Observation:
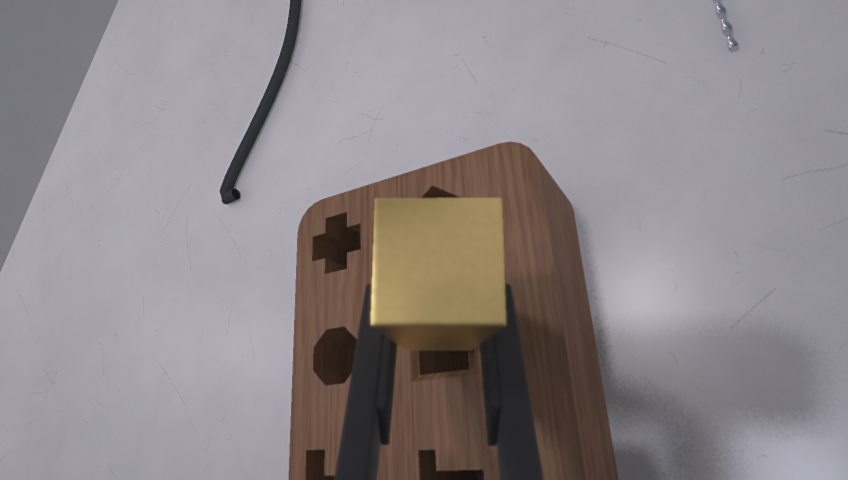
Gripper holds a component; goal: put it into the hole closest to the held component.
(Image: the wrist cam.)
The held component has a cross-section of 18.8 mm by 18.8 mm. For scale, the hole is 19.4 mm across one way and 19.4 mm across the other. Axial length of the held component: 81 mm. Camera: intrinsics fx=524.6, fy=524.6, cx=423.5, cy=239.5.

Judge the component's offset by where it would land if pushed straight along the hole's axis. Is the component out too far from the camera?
No
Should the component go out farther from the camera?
Yes
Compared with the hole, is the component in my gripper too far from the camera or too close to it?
It's too close to the camera.
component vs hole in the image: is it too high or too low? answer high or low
high
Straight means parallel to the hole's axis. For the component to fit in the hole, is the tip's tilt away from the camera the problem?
Yes
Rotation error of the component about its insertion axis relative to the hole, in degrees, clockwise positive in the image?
+5
